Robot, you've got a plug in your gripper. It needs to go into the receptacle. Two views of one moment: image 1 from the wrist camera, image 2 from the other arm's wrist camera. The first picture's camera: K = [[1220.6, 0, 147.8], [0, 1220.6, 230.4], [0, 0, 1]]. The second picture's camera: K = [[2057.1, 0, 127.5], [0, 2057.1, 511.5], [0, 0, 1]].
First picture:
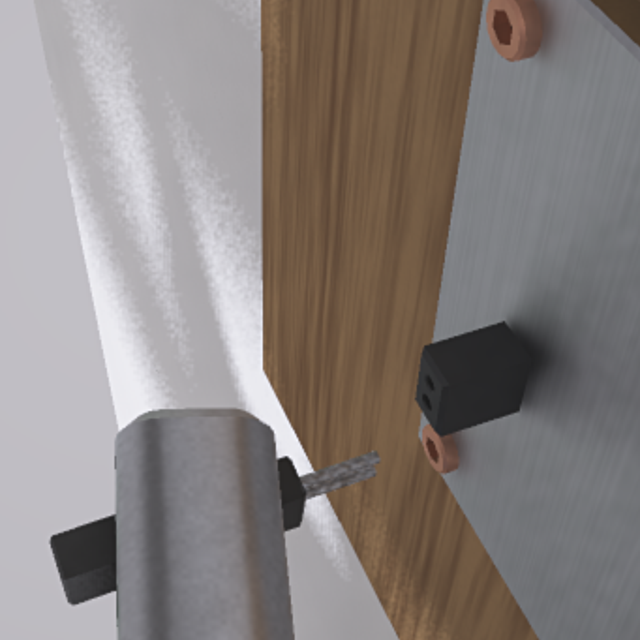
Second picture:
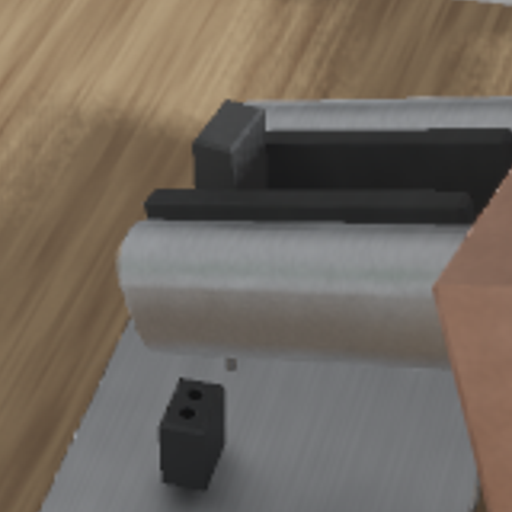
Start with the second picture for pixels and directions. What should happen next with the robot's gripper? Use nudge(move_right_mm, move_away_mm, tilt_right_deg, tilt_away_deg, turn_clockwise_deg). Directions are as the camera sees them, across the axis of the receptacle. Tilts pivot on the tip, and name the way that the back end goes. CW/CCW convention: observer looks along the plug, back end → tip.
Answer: nudge(-4.3, 1.6, 1, 2, -10)
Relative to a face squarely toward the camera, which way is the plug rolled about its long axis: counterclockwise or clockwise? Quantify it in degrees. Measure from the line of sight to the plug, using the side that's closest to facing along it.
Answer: Unclear from this view: probably between 47° clockwise and 18° clockwise. A closer look or another angle would help.
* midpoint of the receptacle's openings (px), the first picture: (428, 393)
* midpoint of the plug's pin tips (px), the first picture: (375, 463)
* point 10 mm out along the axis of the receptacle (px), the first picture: (315, 428)
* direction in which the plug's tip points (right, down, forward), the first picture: [0.95, -0.29, 0.15]
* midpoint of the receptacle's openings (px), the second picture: (191, 403)
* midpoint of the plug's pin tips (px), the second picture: (237, 358)
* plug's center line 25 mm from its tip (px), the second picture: (229, 133)
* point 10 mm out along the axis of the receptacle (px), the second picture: (187, 321)
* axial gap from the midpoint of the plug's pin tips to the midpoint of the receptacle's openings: 6.8 mm
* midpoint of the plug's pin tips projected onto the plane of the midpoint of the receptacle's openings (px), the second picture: (238, 413)
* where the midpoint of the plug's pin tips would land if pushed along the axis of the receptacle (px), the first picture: (454, 437)
